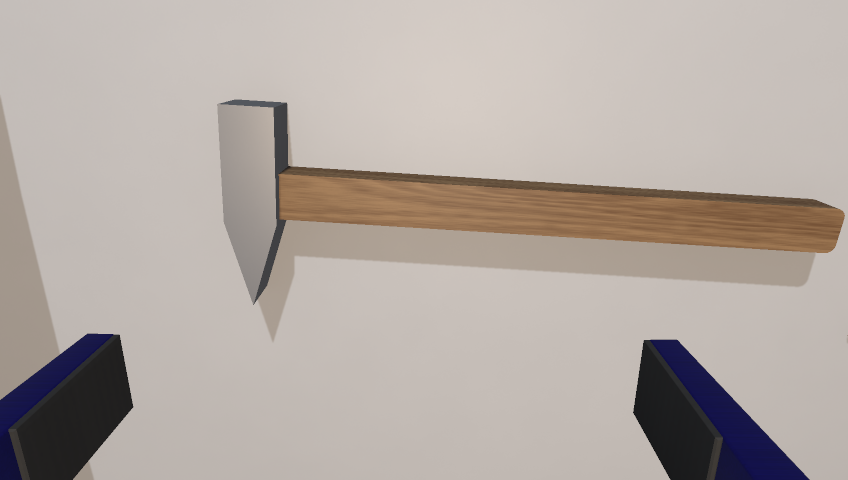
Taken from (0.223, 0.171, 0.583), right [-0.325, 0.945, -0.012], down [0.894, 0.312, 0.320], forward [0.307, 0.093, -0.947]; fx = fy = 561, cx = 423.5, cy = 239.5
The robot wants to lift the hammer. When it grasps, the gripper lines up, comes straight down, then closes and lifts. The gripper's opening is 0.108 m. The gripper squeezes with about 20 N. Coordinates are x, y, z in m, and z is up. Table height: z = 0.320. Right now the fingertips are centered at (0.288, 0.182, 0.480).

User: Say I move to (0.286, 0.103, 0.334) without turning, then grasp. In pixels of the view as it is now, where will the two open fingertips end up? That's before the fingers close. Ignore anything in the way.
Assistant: (119, 137) and (362, 138)

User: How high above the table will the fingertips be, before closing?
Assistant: 0.014 m

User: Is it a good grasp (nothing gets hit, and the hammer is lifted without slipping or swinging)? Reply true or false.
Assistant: true
